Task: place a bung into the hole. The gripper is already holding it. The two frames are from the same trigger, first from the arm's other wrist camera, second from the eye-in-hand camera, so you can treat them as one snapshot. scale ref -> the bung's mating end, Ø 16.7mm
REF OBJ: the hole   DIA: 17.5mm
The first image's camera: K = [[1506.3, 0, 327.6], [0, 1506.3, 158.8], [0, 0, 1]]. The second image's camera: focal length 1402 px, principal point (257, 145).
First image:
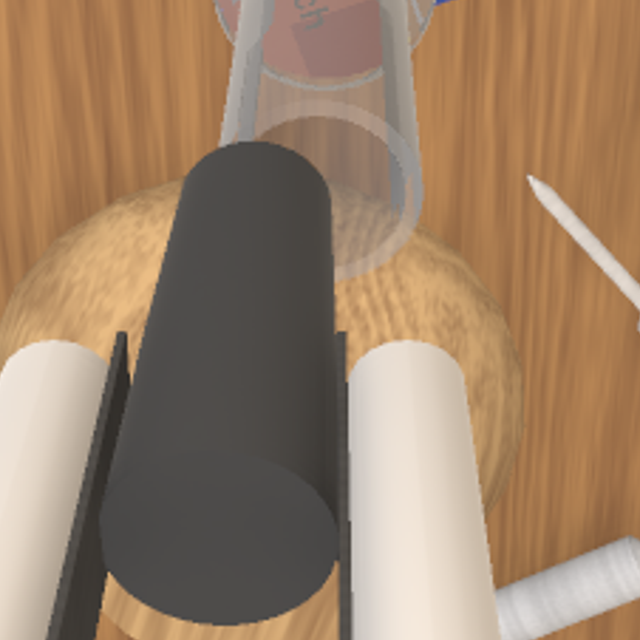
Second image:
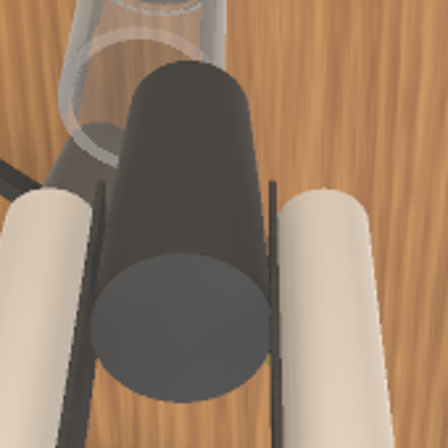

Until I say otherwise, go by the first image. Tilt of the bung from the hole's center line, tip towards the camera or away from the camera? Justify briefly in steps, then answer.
If it were straight, the bung would be seen about 30° from end-on
It's seen about 33° from end-on
Its back end leans 33 - 30 = 3° away from the camera, so its tip points towards the camera
Final answer: towards
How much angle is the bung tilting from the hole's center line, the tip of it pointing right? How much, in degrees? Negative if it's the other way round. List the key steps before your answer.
Tip at (255, 206)
30 mm back along its center line: (233, 407)
If it were straight, that would be at (236, 393)
The difference has a component of 3.0 px left
At about 12.34 px/mm, that's 3.0 / 12.34 = 0.2 mm
Its back end leans asin(0.2 / 30) = 0° that way
Final answer: 0
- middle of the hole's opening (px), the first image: (318, 194)
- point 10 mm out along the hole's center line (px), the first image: (316, 247)
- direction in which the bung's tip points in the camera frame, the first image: [0.02, -0.52, 0.85]
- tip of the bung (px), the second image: (189, 115)
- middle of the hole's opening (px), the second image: (141, 101)
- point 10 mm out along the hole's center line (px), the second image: (136, 142)
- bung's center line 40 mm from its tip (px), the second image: (183, 301)
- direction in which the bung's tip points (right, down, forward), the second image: [-0.03, -0.48, 0.88]
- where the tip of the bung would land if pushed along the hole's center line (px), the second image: (190, 103)
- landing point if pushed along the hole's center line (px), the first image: (257, 191)
